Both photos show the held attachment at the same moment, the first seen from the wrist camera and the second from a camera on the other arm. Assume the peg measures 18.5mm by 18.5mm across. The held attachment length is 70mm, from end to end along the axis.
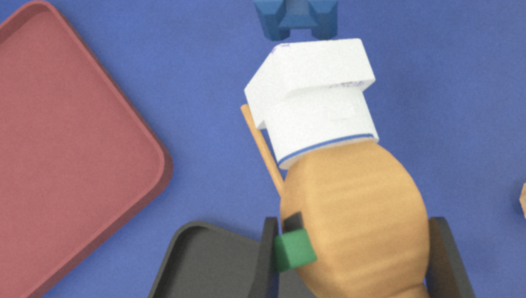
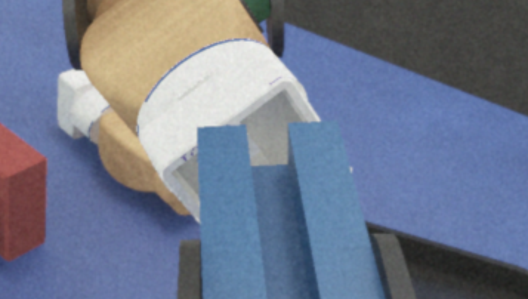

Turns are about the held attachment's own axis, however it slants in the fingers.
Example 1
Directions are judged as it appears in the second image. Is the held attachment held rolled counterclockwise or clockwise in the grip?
Counterclockwise
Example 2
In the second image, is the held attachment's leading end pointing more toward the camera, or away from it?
Toward
